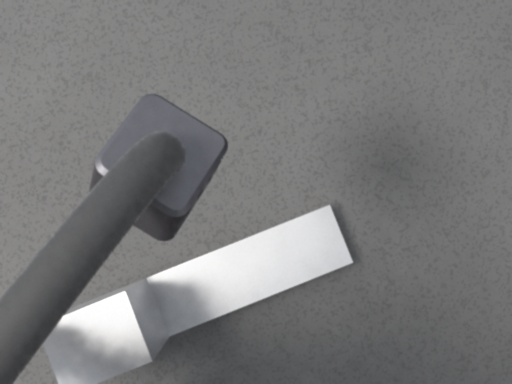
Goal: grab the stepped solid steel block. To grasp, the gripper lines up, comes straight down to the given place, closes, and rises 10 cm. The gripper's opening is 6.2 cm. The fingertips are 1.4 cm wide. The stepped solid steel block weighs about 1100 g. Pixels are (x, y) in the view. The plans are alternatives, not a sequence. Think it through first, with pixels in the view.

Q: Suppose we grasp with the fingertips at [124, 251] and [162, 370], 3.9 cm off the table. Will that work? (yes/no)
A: Way in: clear.
The fingers overlap it by 3.5 cm from their tips.
Width at the pads: 3.3 cm
Once gripped, the pads press on it head-on.
Weight: about 1100 g
Center of mass: [149, 313], 0.1 cm horizontally from the middle of where it's gripped
The pads can hold that.
Answer: yes

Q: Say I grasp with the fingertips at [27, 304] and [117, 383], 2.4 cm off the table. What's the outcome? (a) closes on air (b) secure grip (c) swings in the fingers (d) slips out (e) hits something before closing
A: Way in: clear.
The fingers overlap it by 5.0 cm from their tips.
They meet a corner or a slope.
That's too steep for friction to hold.
Answer: d

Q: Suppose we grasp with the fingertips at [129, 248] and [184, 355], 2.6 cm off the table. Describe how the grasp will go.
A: Way in: clear.
The fingers overlap it by 4.8 cm from their tips.
Width at the pads: 3.3 cm
Once gripped, the pads press on it head-on.
Weight: about 1100 g
Center of mass: [149, 313], 0.2 cm horizontally from the middle of where it's gripped
The pads can hold that.
Answer: It's held firmly, and lifts cleanly.

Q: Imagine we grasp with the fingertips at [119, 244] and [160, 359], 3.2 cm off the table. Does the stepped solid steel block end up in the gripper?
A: Way in: clear.
The fingers overlap it by 4.3 cm from their tips.
Width at the pads: 3.3 cm
Once gripped, the pads press on it head-on.
Weight: about 1100 g
Center of mass: [149, 313], 0.1 cm horizontally from the middle of where it's gripped
The pads can hold that.
Answer: Yes

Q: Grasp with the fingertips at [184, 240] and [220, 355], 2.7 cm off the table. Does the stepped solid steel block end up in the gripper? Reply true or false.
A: Way in: clear.
Between the pads: nothing. They close 1.7 cm short of it.
Answer: false

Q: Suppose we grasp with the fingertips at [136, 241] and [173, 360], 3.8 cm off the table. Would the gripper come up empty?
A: Way in: clear.
The fingers overlap it by 3.7 cm from their tips.
Width at the pads: 3.3 cm
Once gripped, the pads press on it head-on.
Weight: about 1100 g
Center of mass: [149, 313], 0.2 cm horizontally from the middle of where it's gripped
The pads can hold that.
Answer: No.
